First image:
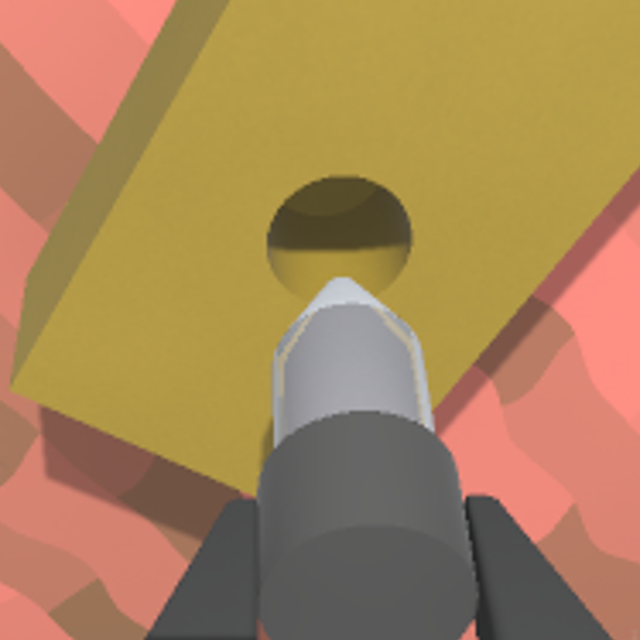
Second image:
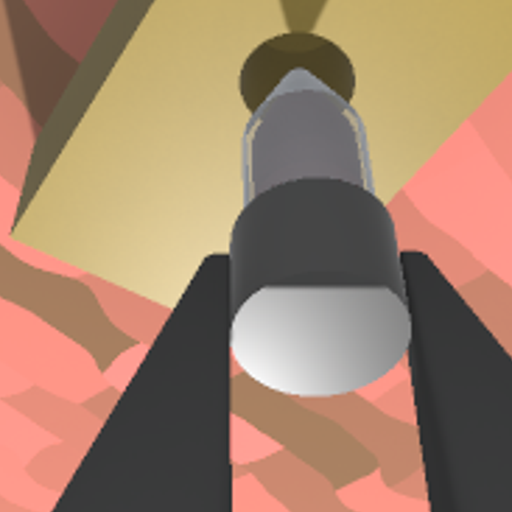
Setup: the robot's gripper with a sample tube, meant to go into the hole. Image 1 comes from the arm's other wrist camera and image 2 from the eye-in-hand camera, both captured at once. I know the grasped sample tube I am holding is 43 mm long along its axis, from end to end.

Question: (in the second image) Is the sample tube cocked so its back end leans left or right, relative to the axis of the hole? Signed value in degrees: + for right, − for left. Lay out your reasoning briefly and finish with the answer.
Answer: Tip at (298, 81)
30 mm back along its center line: (312, 244)
If it were straight, that would be at (300, 248)
The difference has a component of 11.9 px right
At about 9.83 px/mm, that's 11.9 / 9.83 = 1.2 mm
Its back end leans asin(1.2 / 30) = 2° that way, so its tip points left
Final answer: 2
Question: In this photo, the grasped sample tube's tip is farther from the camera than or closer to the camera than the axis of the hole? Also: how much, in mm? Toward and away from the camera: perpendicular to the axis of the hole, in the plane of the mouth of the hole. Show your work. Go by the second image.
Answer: The second image: tip at (298, 81), hole at (297, 83)
The first image: tip at (341, 292), hole at (339, 243)
Let g be the gap along the axis, d the offset away from the second image's camera, and s the offset to the right in the second image
s ≈ 0.2 mm
In the second image it looks -0.3 mm out along the axis: 0.55 g + 0.83 d = -0.3
In the first image it looks 4.6 mm out along the axis: 0.51 g - 0.85 d - 0.12 s = 4.6
Solving: g = 4.0 mm, d = -3.0 mm
Final answer: 3.0 mm closer
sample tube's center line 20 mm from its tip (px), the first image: (351, 417)
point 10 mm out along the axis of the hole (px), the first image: (348, 298)
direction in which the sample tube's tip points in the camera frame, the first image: [-0.01, -0.72, 0.70]
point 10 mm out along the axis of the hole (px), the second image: (297, 131)
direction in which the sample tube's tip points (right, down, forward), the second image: [-0.01, -0.72, 0.70]
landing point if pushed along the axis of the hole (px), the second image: (298, 62)
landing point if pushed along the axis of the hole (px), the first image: (337, 270)
